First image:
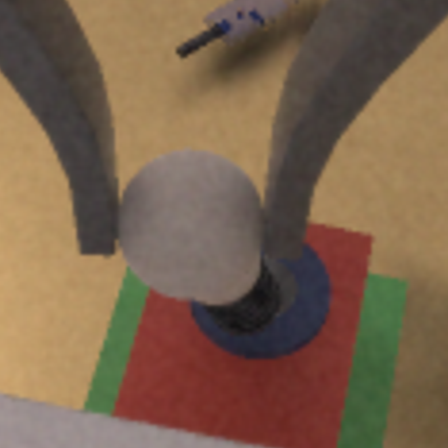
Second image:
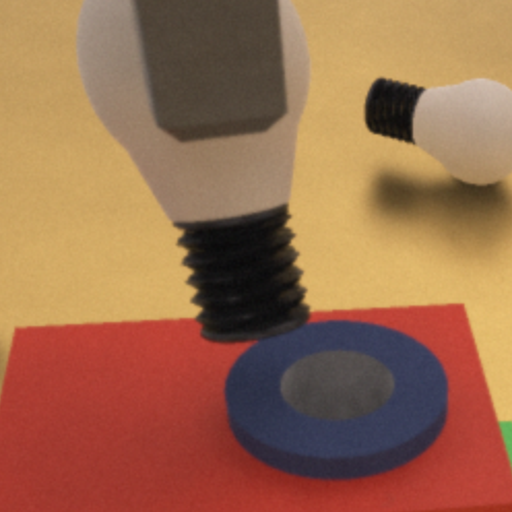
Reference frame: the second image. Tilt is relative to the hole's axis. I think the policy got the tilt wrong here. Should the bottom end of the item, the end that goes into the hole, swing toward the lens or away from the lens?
away

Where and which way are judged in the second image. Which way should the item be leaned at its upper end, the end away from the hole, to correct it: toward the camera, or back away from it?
Toward the camera

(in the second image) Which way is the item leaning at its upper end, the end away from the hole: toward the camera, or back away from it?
Back away from it

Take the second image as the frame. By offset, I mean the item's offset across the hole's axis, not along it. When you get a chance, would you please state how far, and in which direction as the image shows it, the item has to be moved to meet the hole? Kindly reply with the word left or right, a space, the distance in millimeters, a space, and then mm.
right 8 mm

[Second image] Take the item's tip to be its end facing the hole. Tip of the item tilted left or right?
Right
